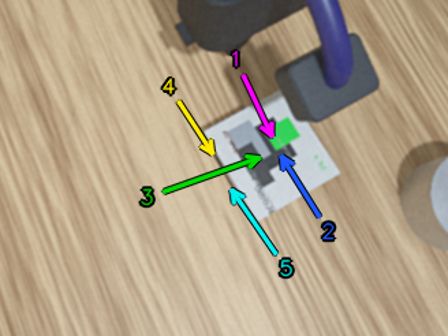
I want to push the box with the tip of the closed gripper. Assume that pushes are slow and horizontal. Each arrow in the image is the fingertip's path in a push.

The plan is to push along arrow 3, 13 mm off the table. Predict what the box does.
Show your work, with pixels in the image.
The push goes from (164, 191) to (258, 158).
In the image, it goes mostly right.
The center of mass is at (268, 155).
The push's line passes through the center of mass.
Pushing right, through the center of mass, slides it with almost no turn.
Answer: It slides along with almost no turn.
